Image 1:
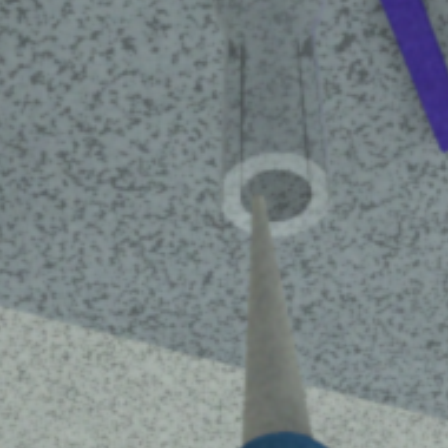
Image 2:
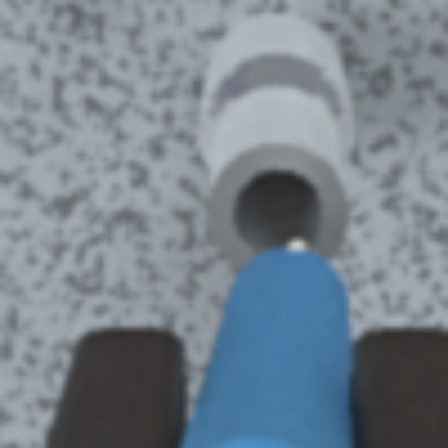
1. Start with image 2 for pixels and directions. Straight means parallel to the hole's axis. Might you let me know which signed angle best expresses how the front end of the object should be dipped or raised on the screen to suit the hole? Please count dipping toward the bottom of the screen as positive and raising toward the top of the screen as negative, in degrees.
-4°

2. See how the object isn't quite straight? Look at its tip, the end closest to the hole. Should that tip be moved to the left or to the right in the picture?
Left

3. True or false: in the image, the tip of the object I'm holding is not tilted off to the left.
True

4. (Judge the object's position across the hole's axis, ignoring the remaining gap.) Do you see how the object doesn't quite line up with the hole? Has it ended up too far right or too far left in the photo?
It's ended up too far right.

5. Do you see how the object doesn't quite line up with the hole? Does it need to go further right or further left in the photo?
It needs to go further left.

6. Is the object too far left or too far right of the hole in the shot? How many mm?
Right, 1.8 mm

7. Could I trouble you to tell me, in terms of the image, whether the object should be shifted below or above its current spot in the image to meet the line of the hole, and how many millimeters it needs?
Above, 2.6 mm

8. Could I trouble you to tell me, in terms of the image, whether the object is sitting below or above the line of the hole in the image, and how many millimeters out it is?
Below, 2.6 mm
